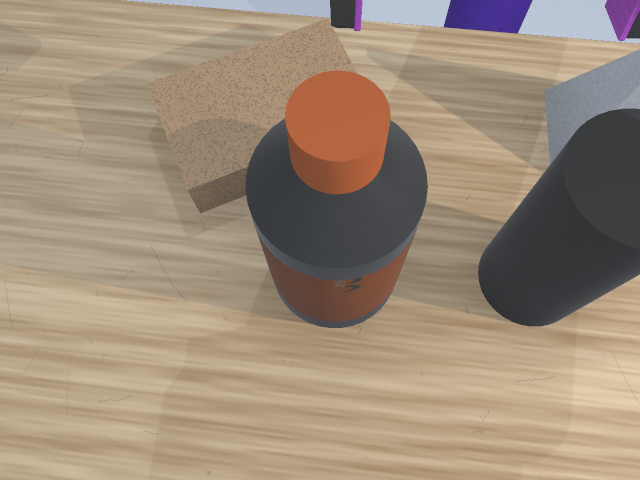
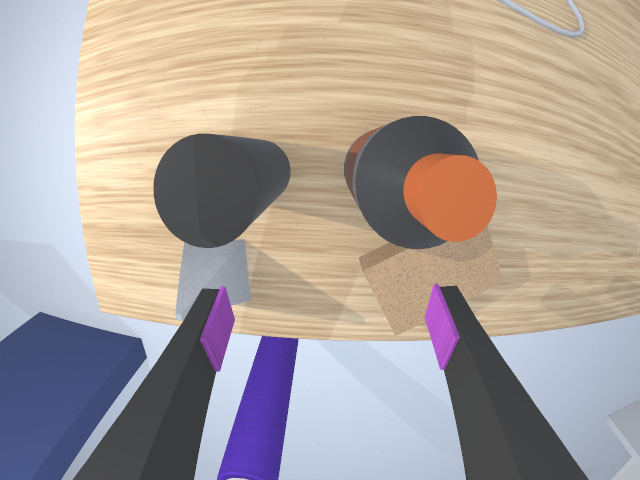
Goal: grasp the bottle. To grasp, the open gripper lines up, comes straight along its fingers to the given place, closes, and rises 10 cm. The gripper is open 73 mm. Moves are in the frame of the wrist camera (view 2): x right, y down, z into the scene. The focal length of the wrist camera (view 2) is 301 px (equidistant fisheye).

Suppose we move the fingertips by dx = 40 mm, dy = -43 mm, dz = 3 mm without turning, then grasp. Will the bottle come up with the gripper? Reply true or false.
true

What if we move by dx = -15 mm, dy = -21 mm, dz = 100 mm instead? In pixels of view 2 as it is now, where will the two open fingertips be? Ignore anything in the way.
(250, 243) and (356, 241)

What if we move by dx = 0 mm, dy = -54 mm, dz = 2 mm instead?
(232, 160) and (425, 157)
